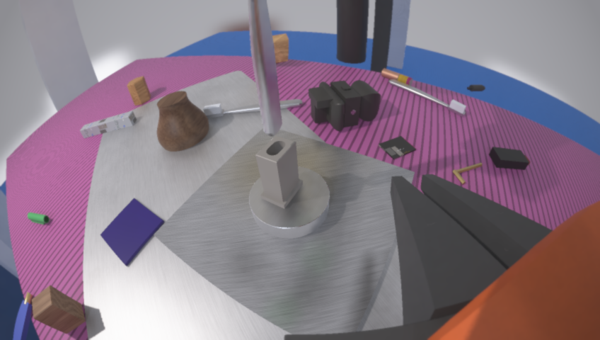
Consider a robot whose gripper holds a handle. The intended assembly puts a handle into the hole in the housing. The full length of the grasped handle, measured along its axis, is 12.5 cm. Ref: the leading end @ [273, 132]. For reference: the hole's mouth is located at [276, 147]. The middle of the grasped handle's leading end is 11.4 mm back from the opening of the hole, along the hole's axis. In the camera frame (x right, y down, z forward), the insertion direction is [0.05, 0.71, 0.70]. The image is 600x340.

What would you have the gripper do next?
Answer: It's lined up and straight, so push it straight in.
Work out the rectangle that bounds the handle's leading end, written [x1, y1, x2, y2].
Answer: [268, 128, 279, 136]
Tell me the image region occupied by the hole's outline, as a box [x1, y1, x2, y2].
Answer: [266, 140, 285, 155]
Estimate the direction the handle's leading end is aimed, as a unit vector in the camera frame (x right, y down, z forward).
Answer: [0.05, 0.71, 0.70]
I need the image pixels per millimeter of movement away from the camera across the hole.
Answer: 1.0
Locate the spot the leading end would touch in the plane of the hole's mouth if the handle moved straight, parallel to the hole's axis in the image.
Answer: [276, 147]
